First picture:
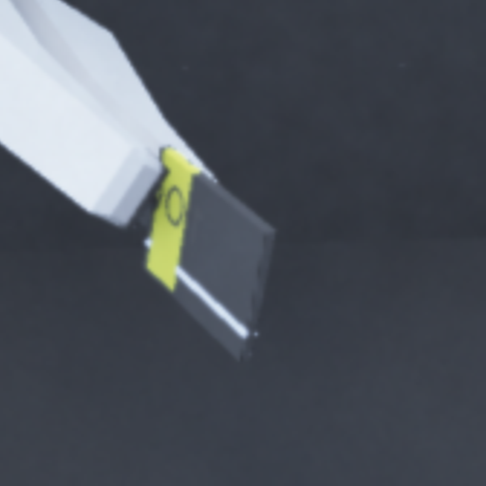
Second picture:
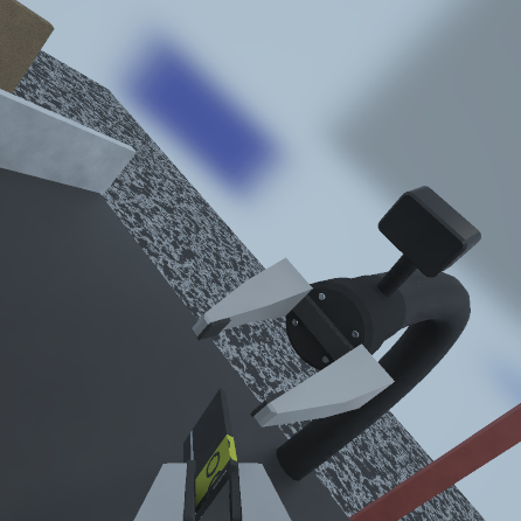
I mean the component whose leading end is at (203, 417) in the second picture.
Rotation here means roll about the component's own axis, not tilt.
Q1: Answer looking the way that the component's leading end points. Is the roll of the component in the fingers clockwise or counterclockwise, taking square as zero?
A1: Clockwise
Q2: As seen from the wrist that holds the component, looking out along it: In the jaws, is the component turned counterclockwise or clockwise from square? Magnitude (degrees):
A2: 30° clockwise
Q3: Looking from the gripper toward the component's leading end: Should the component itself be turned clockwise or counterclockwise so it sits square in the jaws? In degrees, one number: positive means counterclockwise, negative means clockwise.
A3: 30
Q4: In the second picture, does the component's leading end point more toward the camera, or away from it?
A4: Away
